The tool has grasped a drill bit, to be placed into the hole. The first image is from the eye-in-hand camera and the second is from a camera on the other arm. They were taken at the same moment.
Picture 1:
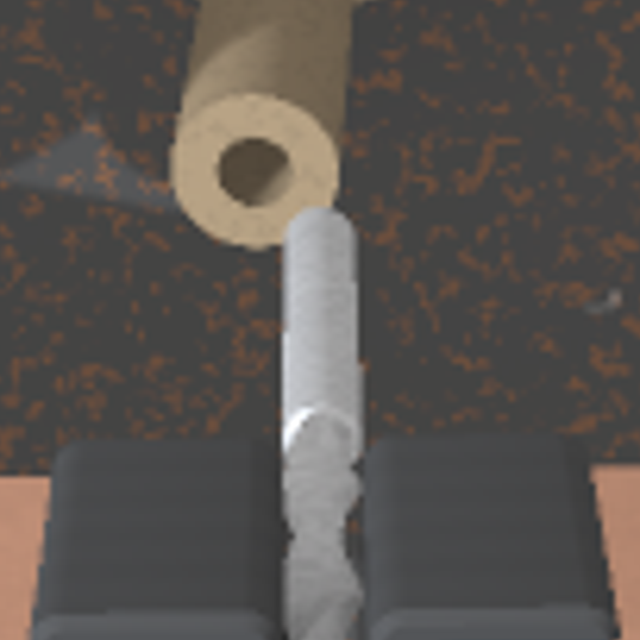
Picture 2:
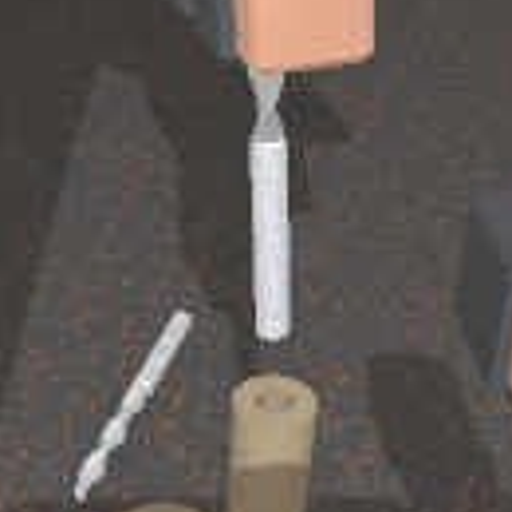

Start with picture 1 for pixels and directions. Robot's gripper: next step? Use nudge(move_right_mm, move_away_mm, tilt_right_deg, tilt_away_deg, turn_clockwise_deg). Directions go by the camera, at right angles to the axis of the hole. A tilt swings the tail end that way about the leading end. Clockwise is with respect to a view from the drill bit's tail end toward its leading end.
nudge(-4.0, -0.1, -2, 4, 0)
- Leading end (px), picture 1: [319, 236]
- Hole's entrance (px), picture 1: [255, 172]
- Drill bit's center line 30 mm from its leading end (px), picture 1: [323, 507]
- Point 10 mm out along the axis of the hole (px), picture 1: [243, 257]
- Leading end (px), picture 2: [273, 332]
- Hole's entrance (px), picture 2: [275, 401]
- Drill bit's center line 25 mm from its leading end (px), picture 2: [267, 127]
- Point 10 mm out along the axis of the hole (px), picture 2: [281, 327]
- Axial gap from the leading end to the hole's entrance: 6.5 mm
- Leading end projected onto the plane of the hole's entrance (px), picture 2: [269, 379]
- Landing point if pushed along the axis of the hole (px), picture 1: [324, 182]
